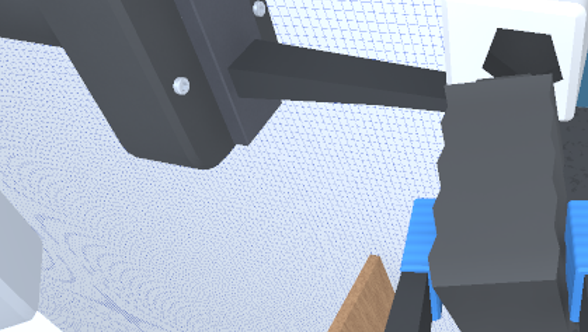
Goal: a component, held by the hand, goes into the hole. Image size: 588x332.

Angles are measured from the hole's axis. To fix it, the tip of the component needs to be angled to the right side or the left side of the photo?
It needs to be angled to the right side.

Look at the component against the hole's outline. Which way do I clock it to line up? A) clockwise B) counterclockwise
A

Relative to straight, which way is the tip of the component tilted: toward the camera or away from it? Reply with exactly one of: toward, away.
toward
